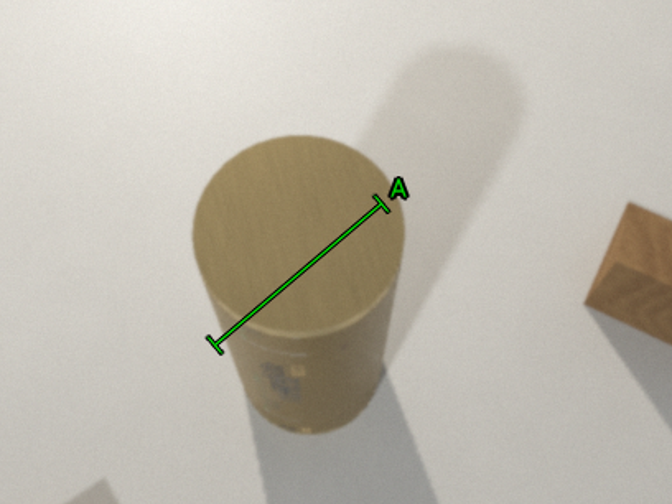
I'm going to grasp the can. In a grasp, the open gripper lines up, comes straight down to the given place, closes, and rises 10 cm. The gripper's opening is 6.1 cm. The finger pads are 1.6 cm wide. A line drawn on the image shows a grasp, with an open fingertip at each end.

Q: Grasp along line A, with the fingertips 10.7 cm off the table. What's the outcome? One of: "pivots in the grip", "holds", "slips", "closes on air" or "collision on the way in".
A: holds
